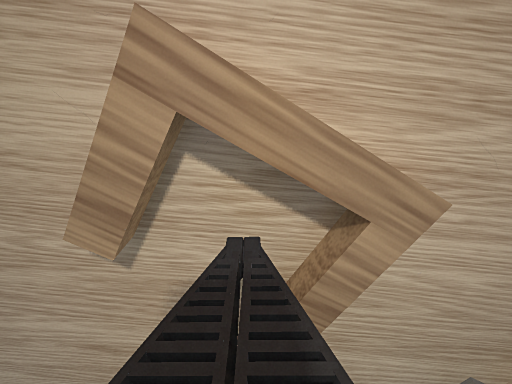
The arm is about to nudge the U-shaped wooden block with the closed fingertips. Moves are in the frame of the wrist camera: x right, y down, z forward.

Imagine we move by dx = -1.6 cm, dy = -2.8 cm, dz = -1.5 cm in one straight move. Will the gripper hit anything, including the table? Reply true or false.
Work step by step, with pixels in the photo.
Path of the gripper's tip: [244, 245] to [208, 191]
Height above the table: 1.6 cm to 1.8 cm
Nothing is in the way.
Answer: false

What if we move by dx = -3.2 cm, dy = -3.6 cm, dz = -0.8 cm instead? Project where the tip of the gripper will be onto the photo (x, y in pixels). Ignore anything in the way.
[179, 177]

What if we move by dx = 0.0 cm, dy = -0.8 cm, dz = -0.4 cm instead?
[243, 231]

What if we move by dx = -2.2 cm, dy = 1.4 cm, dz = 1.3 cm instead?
[207, 263]

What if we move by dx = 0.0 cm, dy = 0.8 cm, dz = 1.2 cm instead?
[245, 254]

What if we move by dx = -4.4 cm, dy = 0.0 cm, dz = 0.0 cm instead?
[161, 245]

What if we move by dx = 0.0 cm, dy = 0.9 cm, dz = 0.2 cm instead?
[244, 260]
